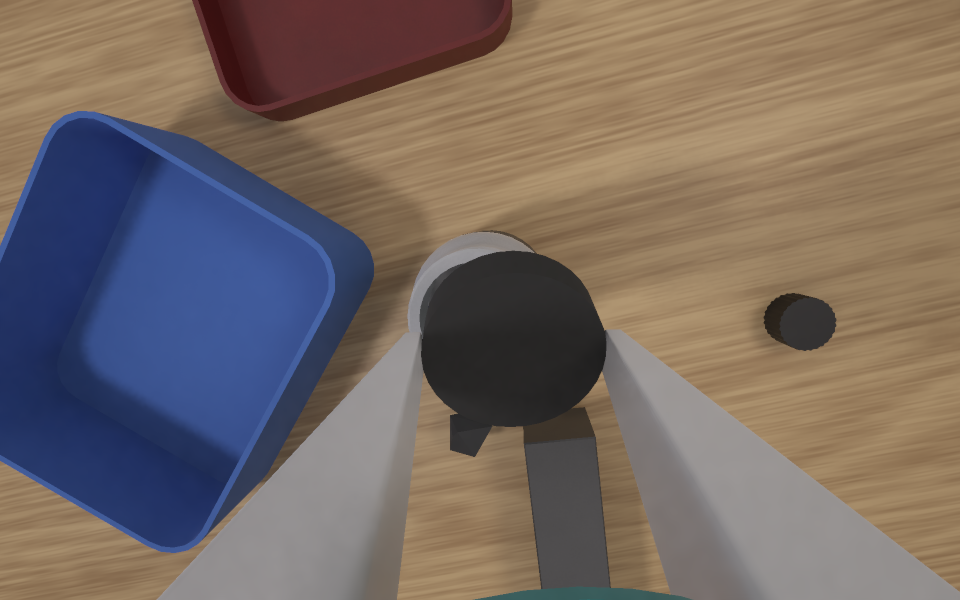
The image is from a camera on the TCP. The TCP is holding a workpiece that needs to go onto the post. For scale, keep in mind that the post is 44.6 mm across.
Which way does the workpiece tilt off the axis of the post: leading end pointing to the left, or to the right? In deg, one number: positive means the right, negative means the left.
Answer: -5

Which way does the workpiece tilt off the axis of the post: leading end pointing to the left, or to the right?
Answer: left

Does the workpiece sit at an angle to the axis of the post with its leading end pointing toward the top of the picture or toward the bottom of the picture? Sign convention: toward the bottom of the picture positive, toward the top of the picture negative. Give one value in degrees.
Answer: -20

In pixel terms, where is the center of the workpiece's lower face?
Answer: [510, 328]

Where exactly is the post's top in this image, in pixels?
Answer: [476, 319]

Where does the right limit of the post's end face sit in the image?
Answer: [544, 320]

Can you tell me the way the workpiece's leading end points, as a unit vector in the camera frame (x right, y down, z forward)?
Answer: [-0.01, -0.48, 0.88]

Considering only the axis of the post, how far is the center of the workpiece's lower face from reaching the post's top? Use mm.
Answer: Can't tell exactly from nearly end-on: probably 9 to 26 mm. A look from the side would settle it.

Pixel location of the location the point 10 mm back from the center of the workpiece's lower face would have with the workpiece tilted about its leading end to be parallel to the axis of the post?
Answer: [509, 336]
